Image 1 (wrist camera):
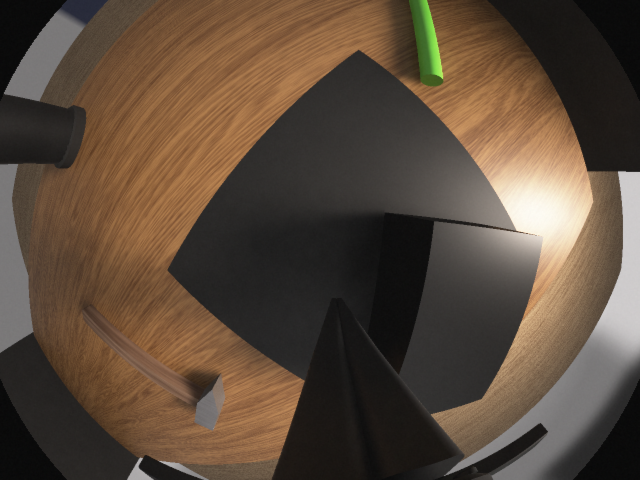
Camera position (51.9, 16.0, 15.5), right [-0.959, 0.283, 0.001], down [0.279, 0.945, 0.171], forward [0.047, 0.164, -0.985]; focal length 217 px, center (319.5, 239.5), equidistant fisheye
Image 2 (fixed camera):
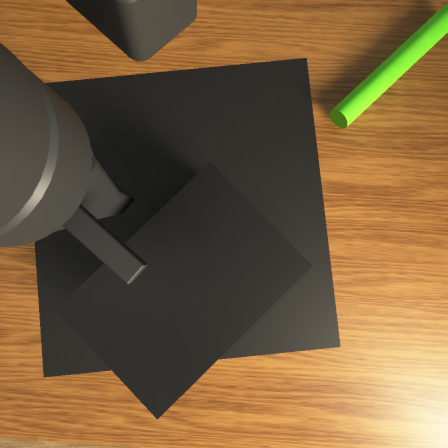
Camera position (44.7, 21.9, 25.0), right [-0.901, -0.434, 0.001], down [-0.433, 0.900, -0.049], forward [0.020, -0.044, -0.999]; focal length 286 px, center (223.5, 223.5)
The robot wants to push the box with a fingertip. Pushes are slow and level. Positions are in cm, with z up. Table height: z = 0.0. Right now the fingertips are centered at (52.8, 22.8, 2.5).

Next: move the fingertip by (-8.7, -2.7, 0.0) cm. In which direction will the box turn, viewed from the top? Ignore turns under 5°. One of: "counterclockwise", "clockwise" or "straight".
clockwise

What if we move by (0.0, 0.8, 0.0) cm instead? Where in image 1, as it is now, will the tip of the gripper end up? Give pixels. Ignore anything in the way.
(339, 317)

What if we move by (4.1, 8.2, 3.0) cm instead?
(312, 421)
